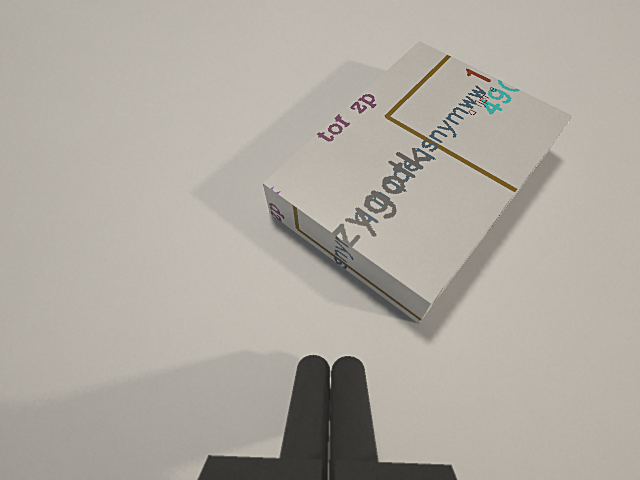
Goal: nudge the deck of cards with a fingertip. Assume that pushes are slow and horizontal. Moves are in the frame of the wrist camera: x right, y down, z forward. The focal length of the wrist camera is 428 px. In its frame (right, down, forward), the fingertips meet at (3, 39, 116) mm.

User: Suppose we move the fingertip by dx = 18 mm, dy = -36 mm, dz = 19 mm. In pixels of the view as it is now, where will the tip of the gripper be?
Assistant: (386, 251)

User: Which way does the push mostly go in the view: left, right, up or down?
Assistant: up

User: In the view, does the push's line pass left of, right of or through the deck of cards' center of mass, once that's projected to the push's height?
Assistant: Through it

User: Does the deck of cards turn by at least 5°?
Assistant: No.
